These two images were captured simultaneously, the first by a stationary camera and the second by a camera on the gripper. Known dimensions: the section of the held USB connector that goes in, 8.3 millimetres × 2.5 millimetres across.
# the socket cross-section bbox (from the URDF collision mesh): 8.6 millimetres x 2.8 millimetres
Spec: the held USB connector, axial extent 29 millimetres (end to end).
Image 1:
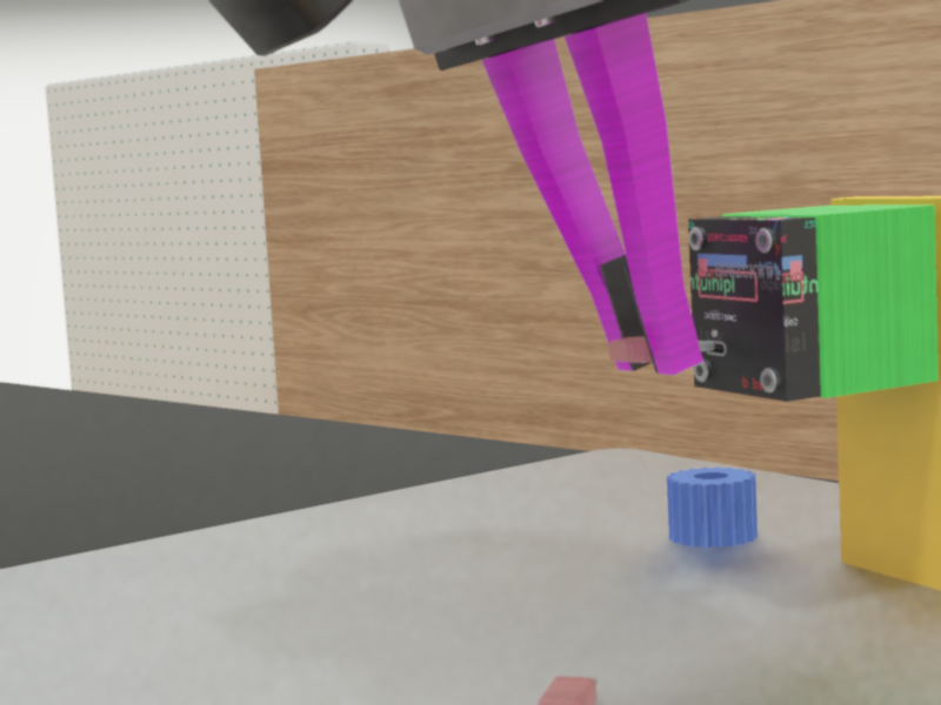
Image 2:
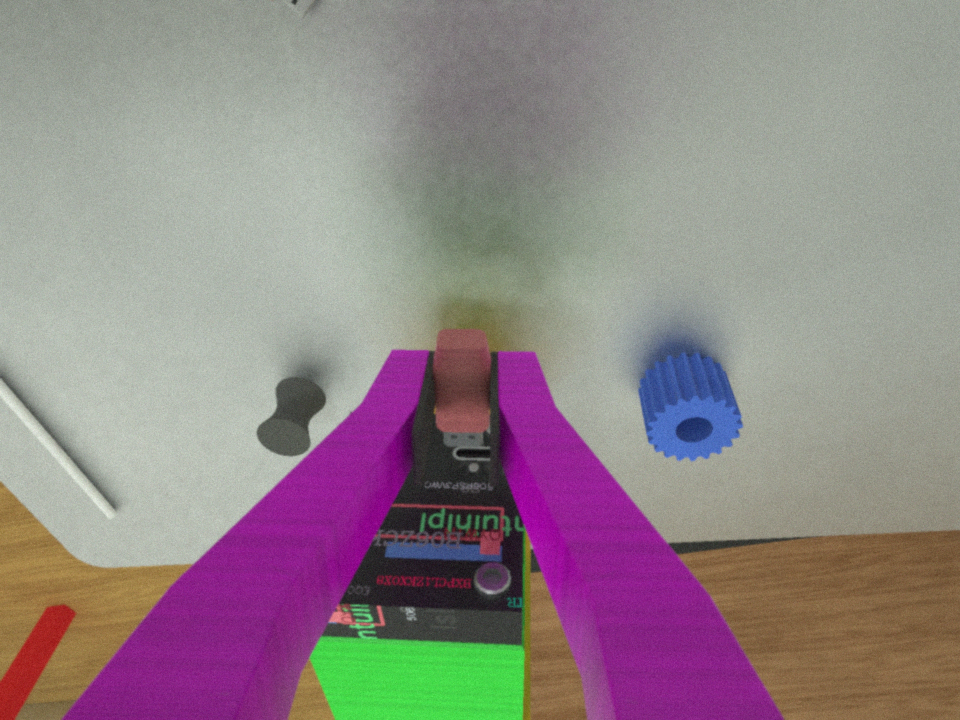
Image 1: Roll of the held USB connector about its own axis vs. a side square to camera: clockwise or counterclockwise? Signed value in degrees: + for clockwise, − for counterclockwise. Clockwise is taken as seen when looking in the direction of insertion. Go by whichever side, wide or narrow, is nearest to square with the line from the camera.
4
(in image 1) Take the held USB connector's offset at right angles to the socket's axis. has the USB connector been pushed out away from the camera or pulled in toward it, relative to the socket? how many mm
pulled in toward the camera, 2 mm
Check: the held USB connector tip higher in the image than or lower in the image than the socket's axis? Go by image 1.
higher
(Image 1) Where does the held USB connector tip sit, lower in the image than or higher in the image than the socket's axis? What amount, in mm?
1 mm higher
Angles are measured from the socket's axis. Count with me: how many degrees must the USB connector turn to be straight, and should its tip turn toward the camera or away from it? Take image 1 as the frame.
2 degrees, away from the camera.
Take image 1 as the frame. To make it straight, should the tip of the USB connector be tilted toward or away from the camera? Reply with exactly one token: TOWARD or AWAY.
AWAY
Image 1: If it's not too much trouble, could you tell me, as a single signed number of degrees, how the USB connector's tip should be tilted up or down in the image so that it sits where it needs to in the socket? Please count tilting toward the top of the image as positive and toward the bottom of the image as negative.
+3°
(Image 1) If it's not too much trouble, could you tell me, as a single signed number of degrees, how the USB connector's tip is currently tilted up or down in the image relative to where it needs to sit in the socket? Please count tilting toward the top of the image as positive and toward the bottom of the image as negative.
-3°
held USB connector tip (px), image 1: [706, 345]
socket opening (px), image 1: [715, 348]
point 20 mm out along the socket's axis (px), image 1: [657, 355]
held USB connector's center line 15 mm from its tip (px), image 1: [661, 348]
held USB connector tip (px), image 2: [463, 442]
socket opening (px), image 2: [475, 453]
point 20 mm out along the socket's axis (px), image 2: [471, 385]
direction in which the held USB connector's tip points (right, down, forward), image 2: [-0.01, 0.74, 0.68]
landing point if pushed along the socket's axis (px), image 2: [464, 457]
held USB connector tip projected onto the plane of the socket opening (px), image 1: [720, 343]
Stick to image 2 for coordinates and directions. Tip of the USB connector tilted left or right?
Left
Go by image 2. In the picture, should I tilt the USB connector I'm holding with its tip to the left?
No
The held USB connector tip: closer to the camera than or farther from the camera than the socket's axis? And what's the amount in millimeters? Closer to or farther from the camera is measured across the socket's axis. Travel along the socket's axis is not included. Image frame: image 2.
1 mm closer
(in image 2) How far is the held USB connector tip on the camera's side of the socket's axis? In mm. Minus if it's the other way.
1
